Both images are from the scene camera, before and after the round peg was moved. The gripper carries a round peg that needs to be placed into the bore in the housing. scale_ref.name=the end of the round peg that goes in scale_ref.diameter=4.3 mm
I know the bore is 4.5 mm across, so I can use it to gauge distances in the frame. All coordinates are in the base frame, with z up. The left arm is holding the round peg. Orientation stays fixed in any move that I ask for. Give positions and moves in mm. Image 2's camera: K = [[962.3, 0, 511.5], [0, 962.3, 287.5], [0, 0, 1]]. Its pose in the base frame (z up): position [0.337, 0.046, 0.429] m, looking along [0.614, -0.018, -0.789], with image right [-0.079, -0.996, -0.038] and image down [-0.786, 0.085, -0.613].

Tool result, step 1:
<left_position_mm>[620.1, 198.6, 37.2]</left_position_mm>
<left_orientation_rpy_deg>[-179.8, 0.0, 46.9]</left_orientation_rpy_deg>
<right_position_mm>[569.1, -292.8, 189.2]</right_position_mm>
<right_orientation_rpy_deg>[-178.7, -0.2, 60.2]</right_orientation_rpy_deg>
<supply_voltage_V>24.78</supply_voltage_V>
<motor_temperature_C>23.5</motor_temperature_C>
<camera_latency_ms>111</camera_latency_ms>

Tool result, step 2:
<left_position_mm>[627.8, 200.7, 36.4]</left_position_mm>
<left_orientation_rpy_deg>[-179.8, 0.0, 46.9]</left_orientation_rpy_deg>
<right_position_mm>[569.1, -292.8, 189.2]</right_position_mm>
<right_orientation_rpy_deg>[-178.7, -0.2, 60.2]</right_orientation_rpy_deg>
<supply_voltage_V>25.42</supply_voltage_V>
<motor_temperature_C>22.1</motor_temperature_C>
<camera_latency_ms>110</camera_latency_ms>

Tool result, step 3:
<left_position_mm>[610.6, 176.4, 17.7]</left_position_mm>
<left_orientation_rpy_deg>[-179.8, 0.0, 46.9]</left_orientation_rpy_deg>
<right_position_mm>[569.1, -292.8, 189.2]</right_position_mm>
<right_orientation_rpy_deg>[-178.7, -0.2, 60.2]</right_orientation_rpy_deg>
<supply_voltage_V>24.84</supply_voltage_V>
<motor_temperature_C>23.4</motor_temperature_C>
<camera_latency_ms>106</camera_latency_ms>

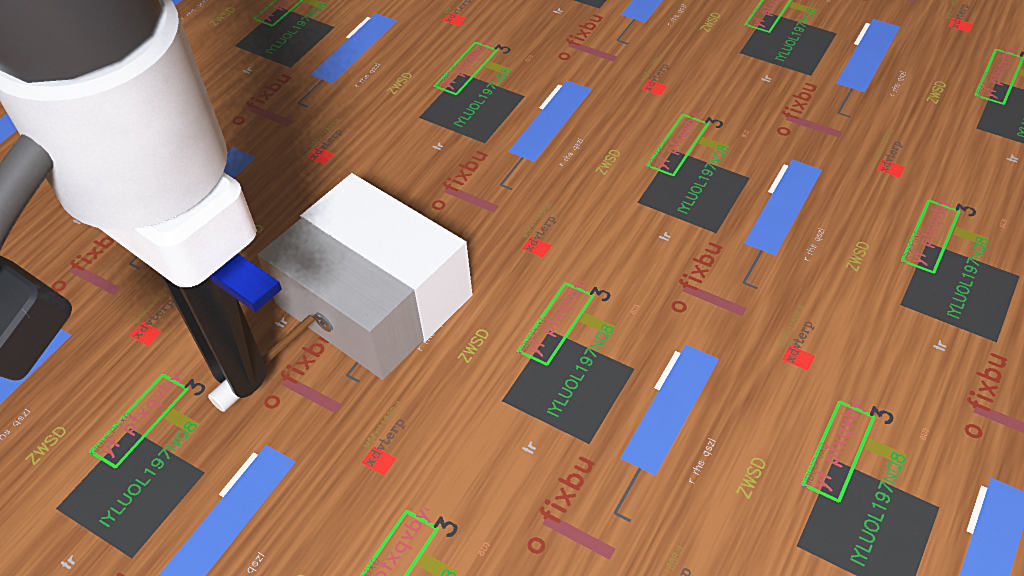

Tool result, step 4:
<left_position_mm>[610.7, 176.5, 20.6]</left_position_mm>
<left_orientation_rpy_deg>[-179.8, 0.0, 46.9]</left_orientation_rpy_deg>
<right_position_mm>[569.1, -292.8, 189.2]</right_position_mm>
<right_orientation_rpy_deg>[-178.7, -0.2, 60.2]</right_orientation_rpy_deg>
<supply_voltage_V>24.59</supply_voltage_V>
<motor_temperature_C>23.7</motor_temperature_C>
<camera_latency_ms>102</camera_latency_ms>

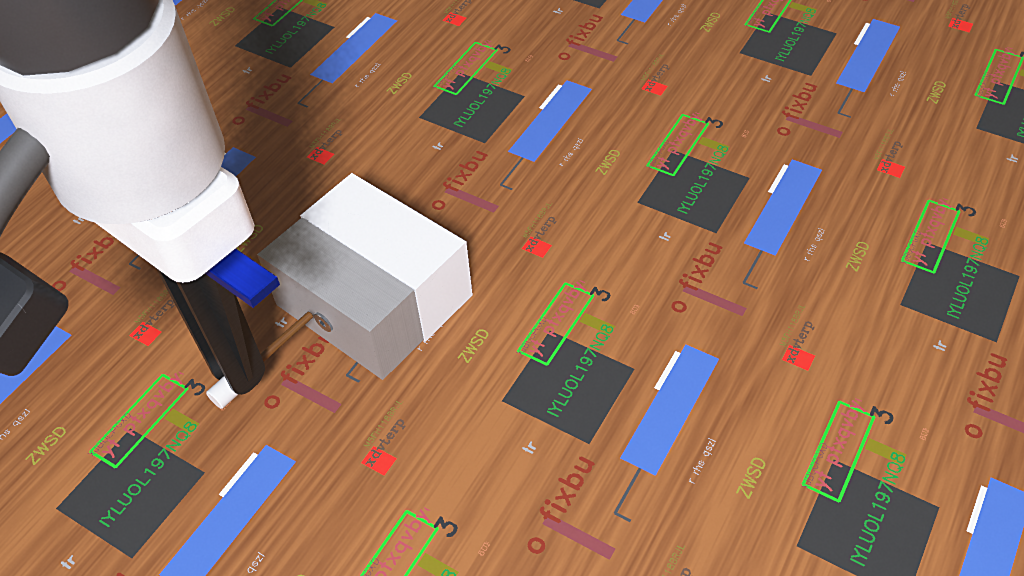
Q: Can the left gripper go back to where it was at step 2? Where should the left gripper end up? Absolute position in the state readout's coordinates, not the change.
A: [627.8, 200.7, 36.4]
